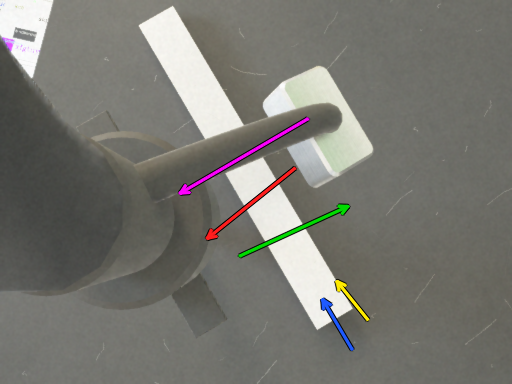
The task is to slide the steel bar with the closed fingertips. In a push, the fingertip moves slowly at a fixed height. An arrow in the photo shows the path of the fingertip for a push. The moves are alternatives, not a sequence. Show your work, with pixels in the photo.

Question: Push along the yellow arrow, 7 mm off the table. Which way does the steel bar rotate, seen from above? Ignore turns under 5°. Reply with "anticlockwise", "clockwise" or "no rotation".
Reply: Center of mass: (243, 165)
Path: (367, 319) to (337, 281)
The line of the push goes through the center of mass.
That leaves almost no lever to turn it.
Answer: no rotation

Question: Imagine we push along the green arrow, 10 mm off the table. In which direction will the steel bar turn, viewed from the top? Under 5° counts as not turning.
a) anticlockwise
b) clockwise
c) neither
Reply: Center of mass: (243, 165)
Path: (240, 255) to (347, 206)
Looking along the push, its line passes 59 mm right of the center of mass.
Pushing on the right turns it counterclockwise.
Answer: a
